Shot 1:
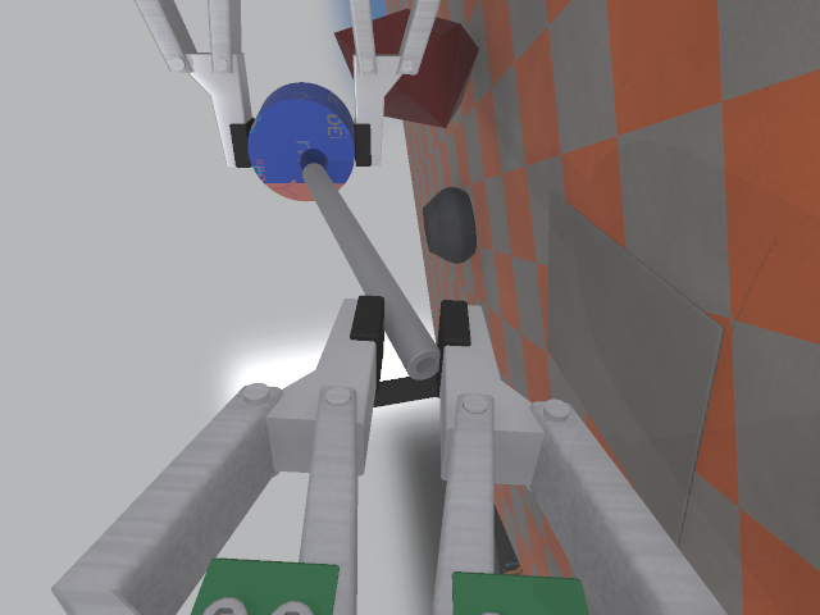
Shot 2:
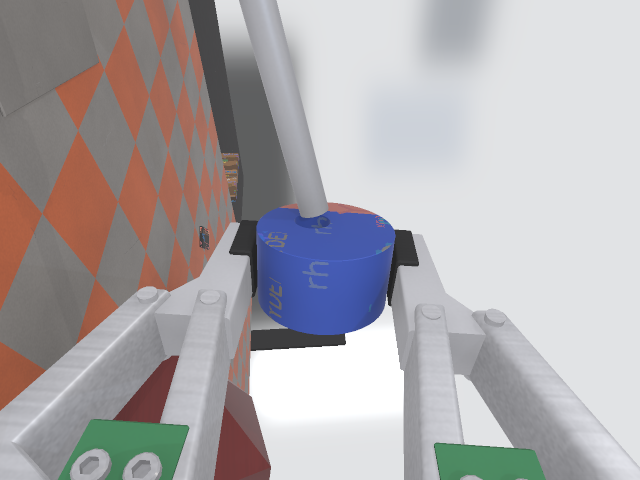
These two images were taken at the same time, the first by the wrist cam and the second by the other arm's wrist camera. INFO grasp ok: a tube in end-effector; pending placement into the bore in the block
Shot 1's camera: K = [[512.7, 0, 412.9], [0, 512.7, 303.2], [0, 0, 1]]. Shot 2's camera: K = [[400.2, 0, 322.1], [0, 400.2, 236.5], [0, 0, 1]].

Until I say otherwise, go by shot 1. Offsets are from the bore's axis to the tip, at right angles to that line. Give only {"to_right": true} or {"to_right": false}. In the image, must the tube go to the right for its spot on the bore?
{"to_right": false}

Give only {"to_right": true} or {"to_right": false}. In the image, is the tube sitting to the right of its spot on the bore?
{"to_right": true}

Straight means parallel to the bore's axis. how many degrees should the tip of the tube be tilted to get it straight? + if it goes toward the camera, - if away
+5°

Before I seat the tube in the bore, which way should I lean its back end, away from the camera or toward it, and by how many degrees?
Away from the camera, by 5 degrees.

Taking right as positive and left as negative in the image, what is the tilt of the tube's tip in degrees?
-16°

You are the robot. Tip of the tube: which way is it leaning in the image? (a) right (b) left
b

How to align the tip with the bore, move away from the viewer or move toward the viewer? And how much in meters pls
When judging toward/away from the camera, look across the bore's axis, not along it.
Toward, 0.004 m

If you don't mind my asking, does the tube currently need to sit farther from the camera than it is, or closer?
closer
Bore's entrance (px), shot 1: (313, 162)
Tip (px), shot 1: (313, 174)
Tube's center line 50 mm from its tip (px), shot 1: (347, 231)
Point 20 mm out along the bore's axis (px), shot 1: (309, 183)
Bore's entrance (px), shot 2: (312, 220)
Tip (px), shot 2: (314, 211)
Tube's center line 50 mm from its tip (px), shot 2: (268, 38)
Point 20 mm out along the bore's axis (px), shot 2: (315, 156)
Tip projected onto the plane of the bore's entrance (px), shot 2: (314, 215)
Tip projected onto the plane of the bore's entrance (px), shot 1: (314, 172)
